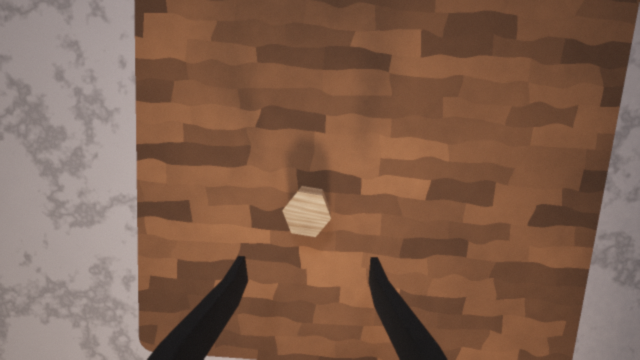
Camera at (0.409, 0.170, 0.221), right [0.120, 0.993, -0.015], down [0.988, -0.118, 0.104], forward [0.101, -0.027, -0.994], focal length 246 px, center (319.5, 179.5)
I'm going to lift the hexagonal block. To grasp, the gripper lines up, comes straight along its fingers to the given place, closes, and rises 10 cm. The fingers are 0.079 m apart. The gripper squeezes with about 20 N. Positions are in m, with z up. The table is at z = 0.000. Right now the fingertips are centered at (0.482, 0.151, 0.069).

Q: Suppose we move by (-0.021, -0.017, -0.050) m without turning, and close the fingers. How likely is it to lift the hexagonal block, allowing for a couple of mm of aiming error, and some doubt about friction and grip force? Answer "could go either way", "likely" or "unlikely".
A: likely
